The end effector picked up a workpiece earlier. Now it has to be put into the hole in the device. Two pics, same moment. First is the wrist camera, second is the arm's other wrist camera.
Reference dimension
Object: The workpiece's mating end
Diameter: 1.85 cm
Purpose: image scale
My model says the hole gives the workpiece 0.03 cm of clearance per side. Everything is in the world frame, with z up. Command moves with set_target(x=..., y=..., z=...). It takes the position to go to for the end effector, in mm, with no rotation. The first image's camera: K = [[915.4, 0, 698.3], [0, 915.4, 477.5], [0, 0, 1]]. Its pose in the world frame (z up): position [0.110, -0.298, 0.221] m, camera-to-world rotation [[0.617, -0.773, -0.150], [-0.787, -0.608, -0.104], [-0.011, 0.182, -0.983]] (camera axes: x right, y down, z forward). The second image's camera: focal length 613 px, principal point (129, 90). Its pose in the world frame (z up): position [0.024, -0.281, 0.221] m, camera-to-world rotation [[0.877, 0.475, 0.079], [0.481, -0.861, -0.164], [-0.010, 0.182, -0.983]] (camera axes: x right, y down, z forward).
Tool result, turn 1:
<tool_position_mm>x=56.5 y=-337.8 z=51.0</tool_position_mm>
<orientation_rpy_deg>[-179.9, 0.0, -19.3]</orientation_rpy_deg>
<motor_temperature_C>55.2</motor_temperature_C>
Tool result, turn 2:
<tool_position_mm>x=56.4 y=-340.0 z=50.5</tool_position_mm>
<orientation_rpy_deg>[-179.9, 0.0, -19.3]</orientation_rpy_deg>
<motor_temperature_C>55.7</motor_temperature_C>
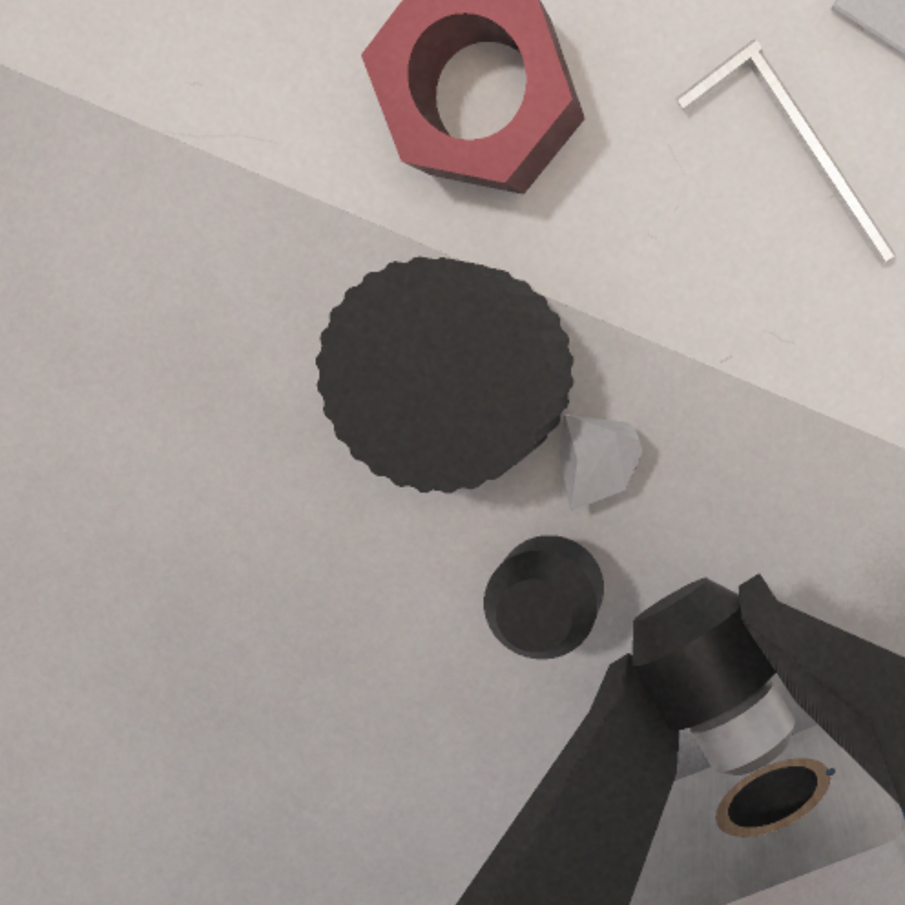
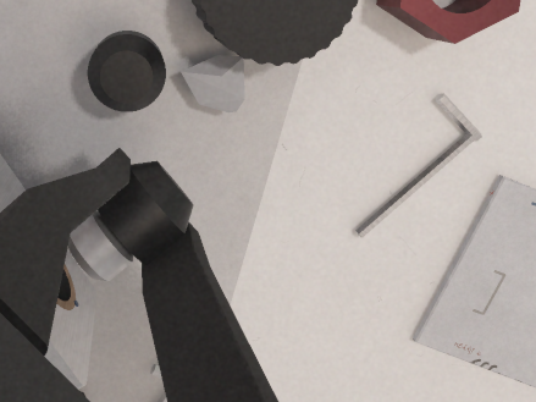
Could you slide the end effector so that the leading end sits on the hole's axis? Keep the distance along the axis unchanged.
set_target(x=55.2, y=-339.3, z=48.4)
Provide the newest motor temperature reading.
55.7 C
